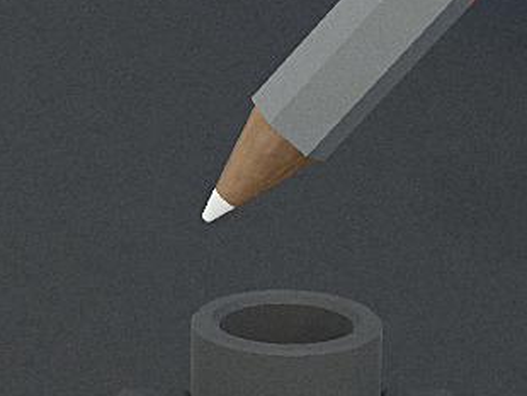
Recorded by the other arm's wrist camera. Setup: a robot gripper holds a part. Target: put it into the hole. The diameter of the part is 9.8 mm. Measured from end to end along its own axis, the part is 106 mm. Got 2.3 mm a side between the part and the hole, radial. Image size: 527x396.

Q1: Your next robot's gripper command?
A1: Tilt the part's tail end 41° left and 5° away from the camera, pivoting on its leading end. Move the part 9 mm right and 4 mm away from the camera. Then slide it straight in.
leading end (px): (205, 218)
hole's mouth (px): (286, 317)
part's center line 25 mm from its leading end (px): (371, 38)
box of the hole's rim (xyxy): [219, 297, 353, 341]
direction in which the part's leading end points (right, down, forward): [-0.66, 0.72, 0.22]
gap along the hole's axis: 12 mm
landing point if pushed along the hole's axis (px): (205, 328)
